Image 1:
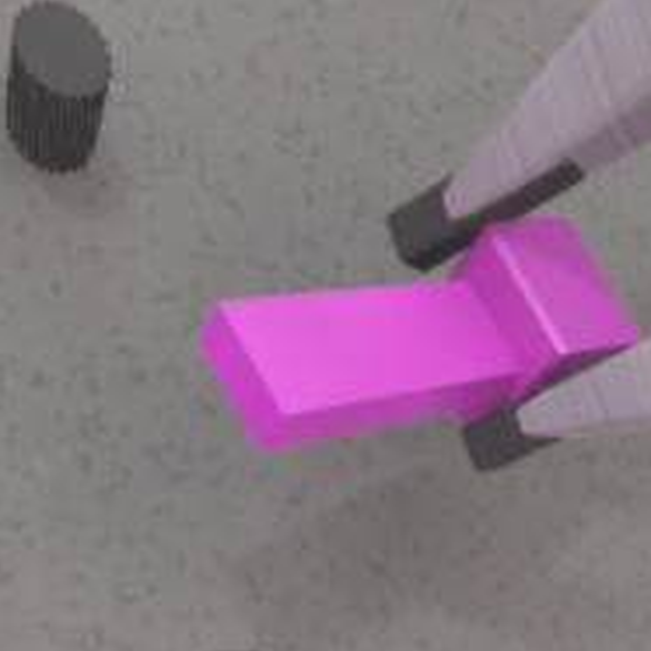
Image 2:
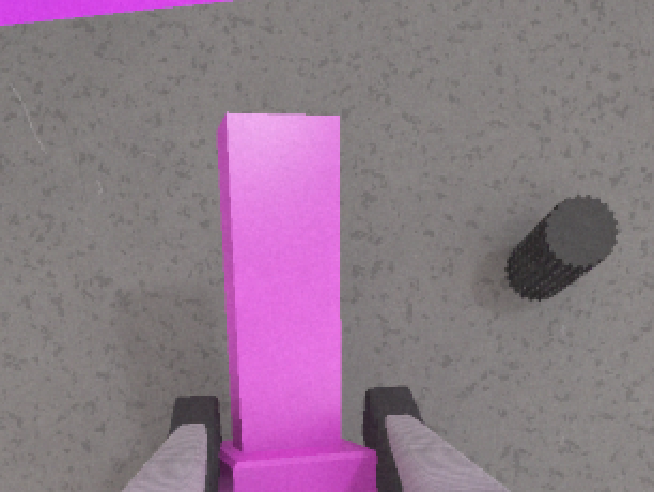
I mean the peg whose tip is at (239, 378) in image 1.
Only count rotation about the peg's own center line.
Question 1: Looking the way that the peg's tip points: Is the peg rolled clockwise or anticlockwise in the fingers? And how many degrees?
Clockwise, 15 degrees

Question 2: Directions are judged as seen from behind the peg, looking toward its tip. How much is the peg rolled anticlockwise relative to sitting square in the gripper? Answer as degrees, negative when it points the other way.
-15

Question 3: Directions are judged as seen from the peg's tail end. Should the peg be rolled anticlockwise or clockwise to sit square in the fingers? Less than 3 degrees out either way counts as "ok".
Anticlockwise
